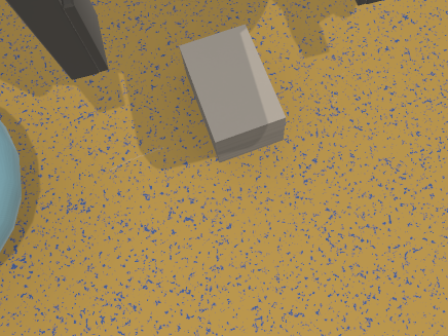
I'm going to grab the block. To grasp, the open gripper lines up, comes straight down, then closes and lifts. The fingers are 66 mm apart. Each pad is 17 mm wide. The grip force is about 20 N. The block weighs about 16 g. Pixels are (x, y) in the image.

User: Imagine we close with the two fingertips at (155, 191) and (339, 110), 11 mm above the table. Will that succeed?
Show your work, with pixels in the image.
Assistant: Way in: clear.
The fingers overlap it by 9 mm from their tips.
Width at the pads: 23 mm
Once gripped, the pads press on it head-on.
Weight: about 16 g
Center of mass: (232, 94), 17 mm horizontally from the middle of where it's gripped
The pads can hold that.
Answer: Yes.
